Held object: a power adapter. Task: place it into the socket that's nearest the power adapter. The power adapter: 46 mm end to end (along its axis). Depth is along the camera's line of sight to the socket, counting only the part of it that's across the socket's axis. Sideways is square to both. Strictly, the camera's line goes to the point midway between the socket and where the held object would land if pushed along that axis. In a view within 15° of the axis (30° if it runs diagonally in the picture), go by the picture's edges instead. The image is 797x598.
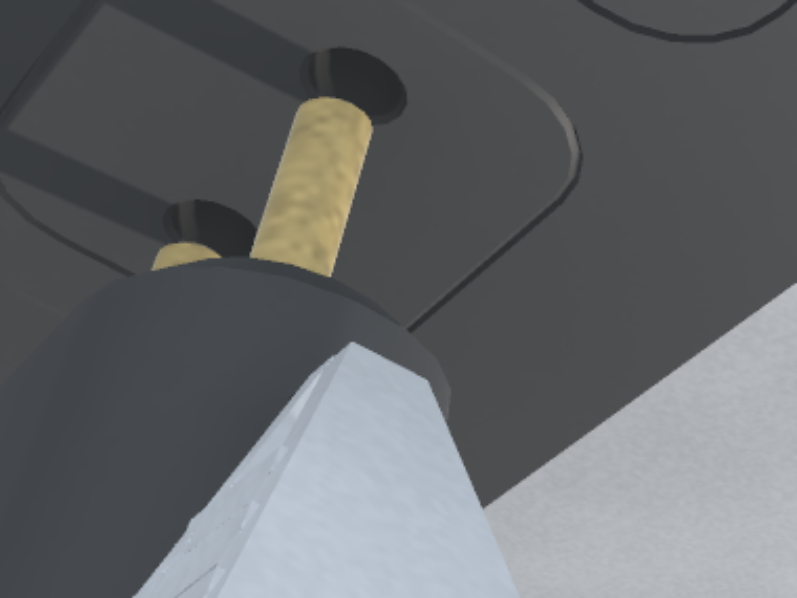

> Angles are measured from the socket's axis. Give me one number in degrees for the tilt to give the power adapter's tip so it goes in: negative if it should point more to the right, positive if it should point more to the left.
-6.1°
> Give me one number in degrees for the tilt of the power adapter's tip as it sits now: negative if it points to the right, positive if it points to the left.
+6.1°
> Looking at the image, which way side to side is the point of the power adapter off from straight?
Left
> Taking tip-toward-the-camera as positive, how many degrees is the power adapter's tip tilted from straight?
1.7 degrees
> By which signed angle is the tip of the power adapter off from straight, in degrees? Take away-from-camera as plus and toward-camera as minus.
-1.7°
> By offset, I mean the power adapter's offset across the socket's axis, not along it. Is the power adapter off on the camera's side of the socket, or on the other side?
the other side
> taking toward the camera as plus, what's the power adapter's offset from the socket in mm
-1.1 mm
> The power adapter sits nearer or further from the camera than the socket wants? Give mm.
Further, 1.1 mm.
